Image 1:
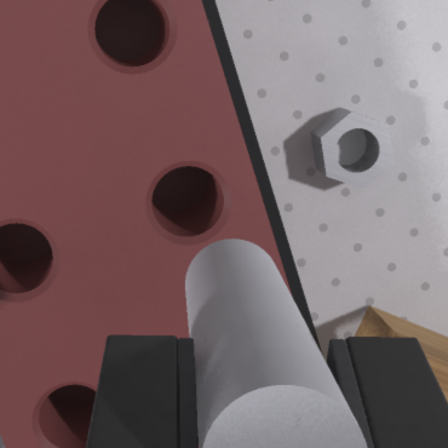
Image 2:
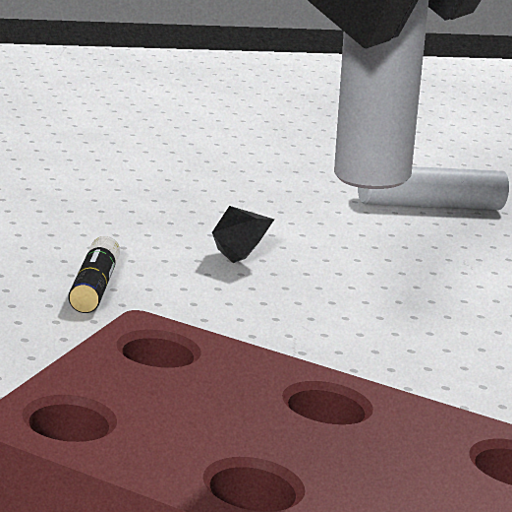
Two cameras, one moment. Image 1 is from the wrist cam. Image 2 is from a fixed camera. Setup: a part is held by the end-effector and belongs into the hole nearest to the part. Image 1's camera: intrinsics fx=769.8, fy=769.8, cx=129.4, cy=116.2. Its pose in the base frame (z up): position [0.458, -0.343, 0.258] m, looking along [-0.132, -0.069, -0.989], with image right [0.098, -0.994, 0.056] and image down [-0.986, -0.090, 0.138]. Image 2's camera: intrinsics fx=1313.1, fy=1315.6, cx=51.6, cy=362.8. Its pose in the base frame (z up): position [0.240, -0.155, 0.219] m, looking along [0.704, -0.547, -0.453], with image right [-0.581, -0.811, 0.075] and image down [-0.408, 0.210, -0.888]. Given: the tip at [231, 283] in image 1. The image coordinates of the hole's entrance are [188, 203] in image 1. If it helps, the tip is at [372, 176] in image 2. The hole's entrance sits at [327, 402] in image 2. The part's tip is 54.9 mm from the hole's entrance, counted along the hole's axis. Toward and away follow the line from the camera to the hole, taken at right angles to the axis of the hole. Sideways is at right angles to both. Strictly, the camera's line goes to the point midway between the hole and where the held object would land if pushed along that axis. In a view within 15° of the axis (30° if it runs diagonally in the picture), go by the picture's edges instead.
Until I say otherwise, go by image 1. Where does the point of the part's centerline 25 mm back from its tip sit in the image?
[247, 337]
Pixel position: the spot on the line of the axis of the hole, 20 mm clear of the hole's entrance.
[200, 226]
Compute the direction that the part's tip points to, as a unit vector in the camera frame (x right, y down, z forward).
[0.05, -0.08, 1.00]
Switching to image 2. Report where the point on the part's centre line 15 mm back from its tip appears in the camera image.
[377, 108]
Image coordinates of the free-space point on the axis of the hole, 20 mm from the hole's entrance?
[342, 324]
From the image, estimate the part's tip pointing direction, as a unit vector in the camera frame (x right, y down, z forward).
[0.04, 0.88, 0.48]
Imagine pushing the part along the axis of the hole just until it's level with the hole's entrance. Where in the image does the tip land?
[328, 402]
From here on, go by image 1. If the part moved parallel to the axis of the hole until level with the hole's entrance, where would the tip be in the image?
[189, 203]
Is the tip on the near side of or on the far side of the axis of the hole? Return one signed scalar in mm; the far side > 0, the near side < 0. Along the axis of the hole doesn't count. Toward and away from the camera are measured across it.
0.2
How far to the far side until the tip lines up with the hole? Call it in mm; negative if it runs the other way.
-0.2
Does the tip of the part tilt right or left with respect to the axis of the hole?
Right
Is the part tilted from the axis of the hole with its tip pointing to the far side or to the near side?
Far side
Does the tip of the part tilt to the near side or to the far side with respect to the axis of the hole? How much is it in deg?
5° to the far side
